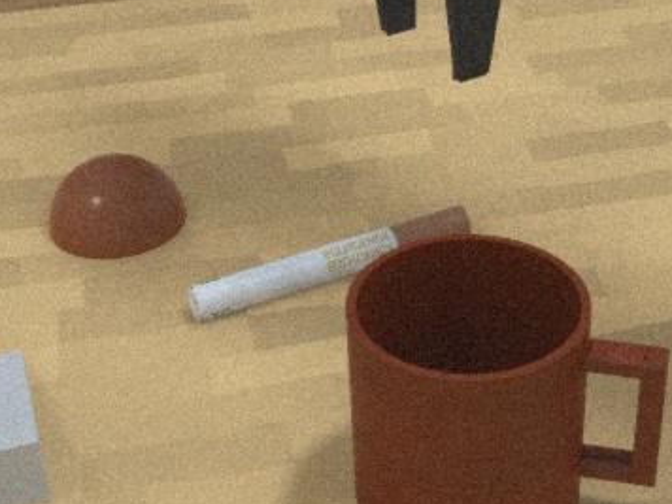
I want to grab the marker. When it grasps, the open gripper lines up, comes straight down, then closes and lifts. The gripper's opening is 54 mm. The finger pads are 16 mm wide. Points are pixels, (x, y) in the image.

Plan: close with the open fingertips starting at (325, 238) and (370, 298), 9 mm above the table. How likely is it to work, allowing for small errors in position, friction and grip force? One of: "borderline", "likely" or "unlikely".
borderline
